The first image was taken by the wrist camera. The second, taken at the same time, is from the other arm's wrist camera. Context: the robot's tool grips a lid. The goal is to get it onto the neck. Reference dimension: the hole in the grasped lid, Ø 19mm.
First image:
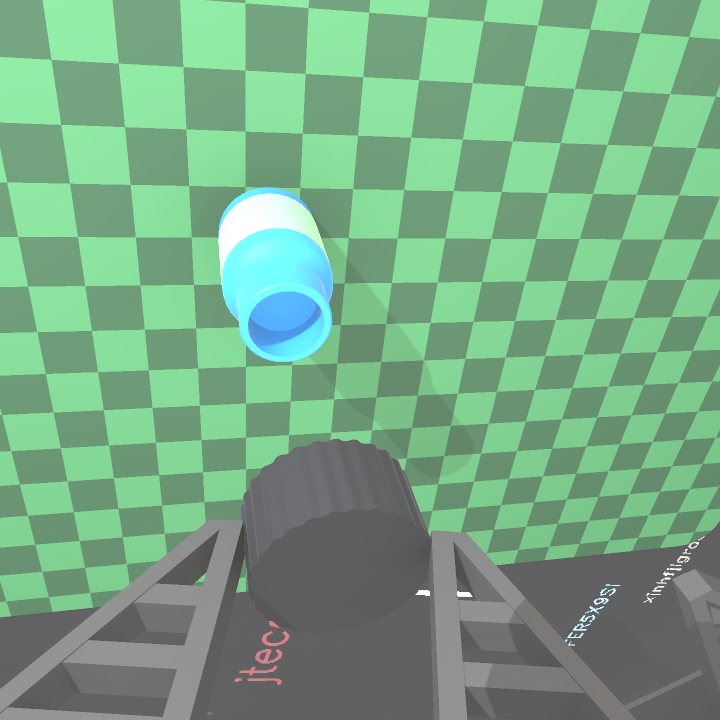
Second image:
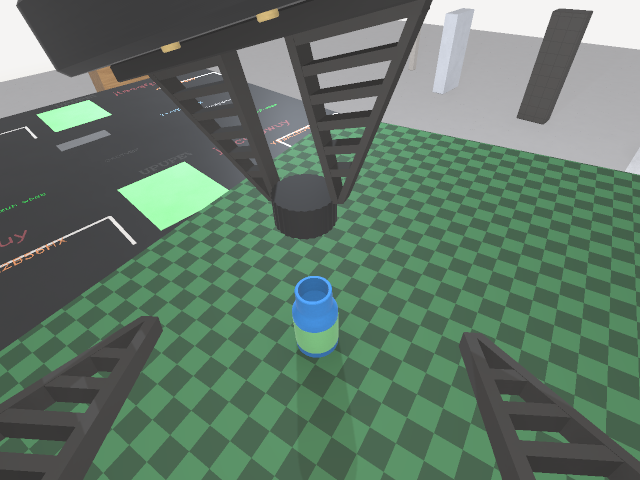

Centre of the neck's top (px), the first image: (286, 324)
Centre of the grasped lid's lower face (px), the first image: (326, 503)
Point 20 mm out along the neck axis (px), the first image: (299, 389)
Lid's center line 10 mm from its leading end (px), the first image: (340, 561)
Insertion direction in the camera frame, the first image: [-0.19, -0.57, 0.80]
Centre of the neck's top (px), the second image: (313, 289)
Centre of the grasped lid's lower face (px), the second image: (305, 218)
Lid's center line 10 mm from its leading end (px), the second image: (304, 196)
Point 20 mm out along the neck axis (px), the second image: (310, 258)
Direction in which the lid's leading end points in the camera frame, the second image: [0.03, 0.74, 0.67]
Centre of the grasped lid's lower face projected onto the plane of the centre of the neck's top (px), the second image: (312, 293)
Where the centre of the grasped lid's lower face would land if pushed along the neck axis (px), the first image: (290, 334)

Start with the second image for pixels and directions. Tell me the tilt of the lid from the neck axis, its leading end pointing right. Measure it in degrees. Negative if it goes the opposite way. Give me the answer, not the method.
-1

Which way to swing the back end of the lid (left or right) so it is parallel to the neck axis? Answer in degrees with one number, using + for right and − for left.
-1

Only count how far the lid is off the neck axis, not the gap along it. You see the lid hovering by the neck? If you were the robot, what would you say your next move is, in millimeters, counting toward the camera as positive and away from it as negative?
-2.2 mm

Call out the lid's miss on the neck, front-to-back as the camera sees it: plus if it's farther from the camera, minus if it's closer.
-2.2 mm

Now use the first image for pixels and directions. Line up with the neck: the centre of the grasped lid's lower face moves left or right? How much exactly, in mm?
Left, 0.4 mm

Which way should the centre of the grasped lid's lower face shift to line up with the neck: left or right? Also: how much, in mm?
Left, 0.4 mm
